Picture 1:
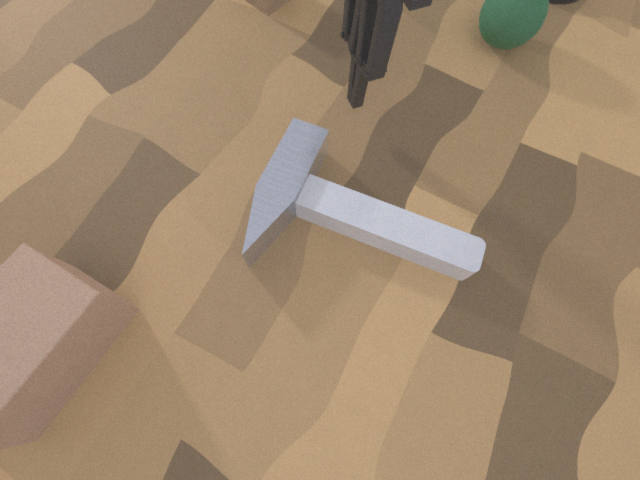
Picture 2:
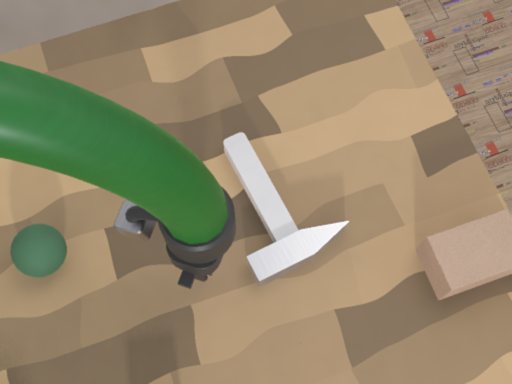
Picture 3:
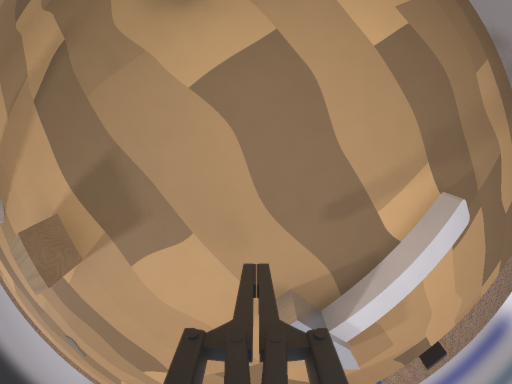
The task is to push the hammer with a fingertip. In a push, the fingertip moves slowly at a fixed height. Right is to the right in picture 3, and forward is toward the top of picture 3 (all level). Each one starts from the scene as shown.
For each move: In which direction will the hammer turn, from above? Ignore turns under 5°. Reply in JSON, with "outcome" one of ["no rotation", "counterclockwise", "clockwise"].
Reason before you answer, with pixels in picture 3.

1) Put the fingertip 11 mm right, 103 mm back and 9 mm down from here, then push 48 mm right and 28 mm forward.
Center of mass: (322, 334)
Path: (268, 355) to (329, 332)
Looking along the push, its line passes 1 mm right of the center of mass.
That leaves almost no lever to turn it.
Answer: {"outcome": "no rotation"}

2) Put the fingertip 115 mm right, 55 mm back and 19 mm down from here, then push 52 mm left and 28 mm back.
Center of mass: (322, 334)
Path: (389, 296) to (329, 328)
Looking along the push, its line passes 10 mm left of the center of mass.
The fingertip meets that side 74° from head-on, so it slides along it, and the force ends up near the center of mass.
Answer: {"outcome": "no rotation"}

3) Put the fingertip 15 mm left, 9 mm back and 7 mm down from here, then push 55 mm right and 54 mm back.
Center of mass: (322, 334)
Path: (230, 274) to (309, 328)
The line of the push goes through the center of mass.
That leaves almost no lever to turn it.
Answer: {"outcome": "no rotation"}

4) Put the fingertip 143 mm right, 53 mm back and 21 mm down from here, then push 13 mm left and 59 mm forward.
Center of mass: (322, 334)
Path: (411, 288) to (421, 232)
Looking along the push, its line passes 92 mm right of the center of mass.
Pushing on the right turns it counterclockwise.
Answer: {"outcome": "counterclockwise"}

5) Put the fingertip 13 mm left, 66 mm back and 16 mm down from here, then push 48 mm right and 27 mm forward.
Center of mass: (322, 334)
Path: (239, 324) to (305, 299)
Looking along the push, its line passes 42 mm left of the center of mass.
Pushing on the left turns it clockwise.
Answer: {"outcome": "clockwise"}

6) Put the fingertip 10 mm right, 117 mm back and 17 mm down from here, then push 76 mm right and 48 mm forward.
Center of mass: (322, 334)
Path: (267, 355) to (358, 316)
Looking along the push, its line passes 11 mm right of the center of mass.
Pushing on the right turns it counterclockwise.
Answer: {"outcome": "counterclockwise"}

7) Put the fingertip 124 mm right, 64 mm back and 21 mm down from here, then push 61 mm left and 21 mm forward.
Center of mass: (322, 334)
Path: (392, 301) to (338, 295)
Looking along the push, its line passes 36 mm right of the center of mass.
Pushing on the right turns it counterclockwise.
Answer: {"outcome": "counterclockwise"}

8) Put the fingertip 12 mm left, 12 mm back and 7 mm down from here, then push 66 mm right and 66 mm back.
Center of mass: (322, 334)
Path: (235, 279) to (324, 337)
The line of the push goes through the center of mass.
That leaves almost no lever to turn it.
Answer: {"outcome": "no rotation"}
